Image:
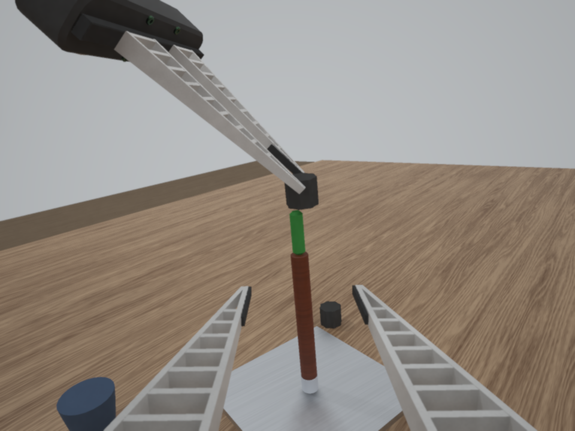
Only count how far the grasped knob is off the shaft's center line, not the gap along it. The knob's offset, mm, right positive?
4.6 mm

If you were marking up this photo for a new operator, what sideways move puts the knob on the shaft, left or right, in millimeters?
Left, 4.6 mm

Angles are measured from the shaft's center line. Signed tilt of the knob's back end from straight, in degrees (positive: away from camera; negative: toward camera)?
-3.5°
